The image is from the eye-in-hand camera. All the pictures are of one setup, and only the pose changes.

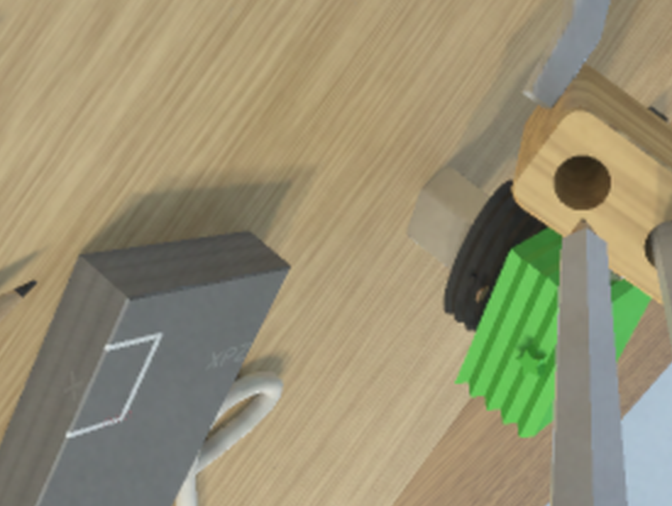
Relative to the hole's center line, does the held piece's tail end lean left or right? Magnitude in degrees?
0°
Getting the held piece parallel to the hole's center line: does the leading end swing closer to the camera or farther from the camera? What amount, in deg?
0°
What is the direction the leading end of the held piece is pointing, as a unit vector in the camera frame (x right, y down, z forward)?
[-0.03, -0.35, 0.94]

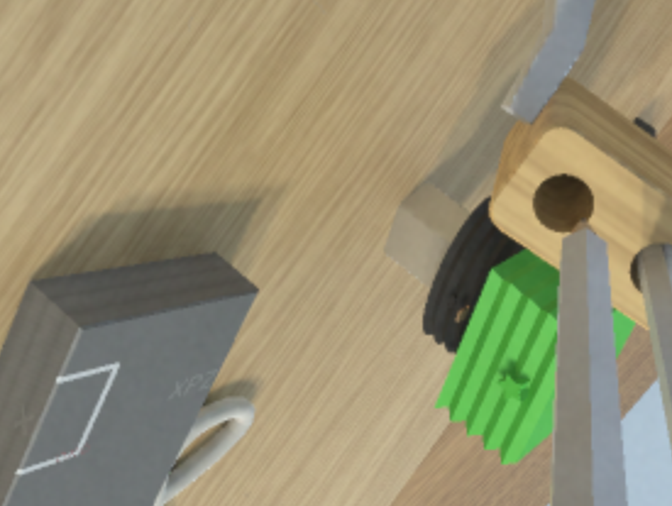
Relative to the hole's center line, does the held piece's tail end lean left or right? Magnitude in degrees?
Left, 1°
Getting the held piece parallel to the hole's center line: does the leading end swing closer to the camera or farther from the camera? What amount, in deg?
0°
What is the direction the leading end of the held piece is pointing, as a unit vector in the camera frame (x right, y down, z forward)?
[-0.03, -0.35, 0.94]

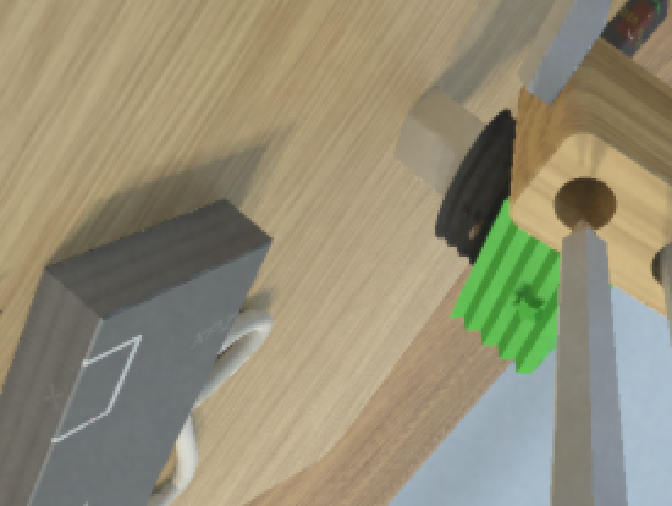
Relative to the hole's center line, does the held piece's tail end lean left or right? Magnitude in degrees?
0°
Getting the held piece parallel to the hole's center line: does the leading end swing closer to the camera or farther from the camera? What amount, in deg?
Closer, 13°
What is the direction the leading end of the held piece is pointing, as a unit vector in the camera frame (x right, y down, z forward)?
[-0.03, -0.35, 0.94]

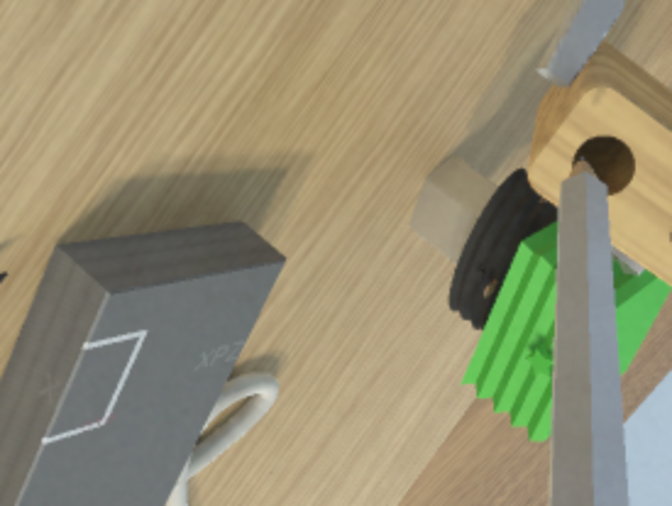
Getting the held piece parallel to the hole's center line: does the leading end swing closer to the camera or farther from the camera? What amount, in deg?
Farther, 6°
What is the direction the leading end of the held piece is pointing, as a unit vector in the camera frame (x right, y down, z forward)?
[-0.03, -0.44, 0.90]

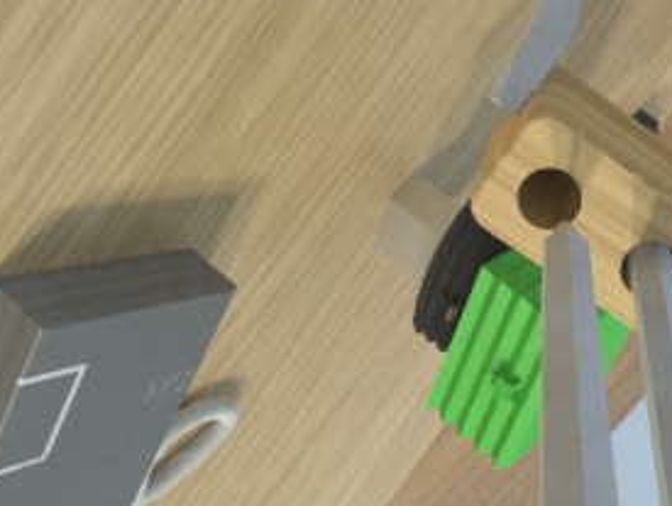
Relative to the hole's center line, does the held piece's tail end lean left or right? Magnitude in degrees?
Right, 2°
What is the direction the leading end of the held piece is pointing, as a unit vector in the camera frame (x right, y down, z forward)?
[-0.06, -0.35, 0.94]

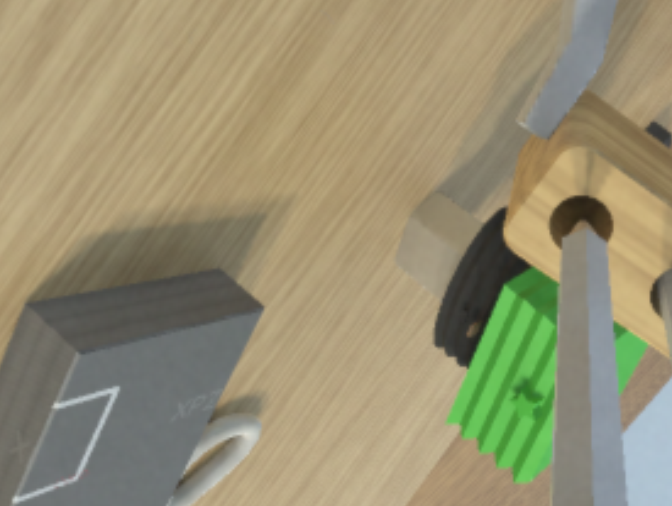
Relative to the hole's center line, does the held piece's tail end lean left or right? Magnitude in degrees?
0°
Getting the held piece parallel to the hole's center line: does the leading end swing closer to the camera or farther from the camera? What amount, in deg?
0°
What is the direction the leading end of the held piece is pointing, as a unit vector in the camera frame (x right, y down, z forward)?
[-0.03, -0.35, 0.94]

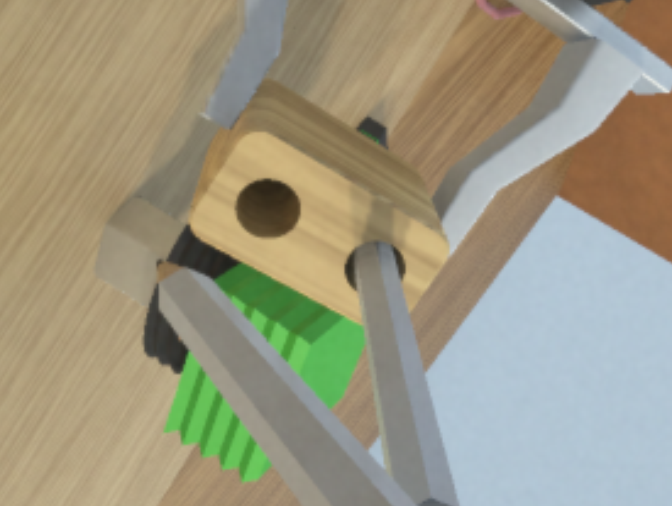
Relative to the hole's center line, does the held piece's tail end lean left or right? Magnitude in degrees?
Right, 18°
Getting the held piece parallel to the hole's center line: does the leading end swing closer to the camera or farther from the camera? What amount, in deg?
Closer, 6°
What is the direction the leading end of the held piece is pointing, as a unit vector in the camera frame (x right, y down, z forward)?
[-0.57, -0.28, 0.77]
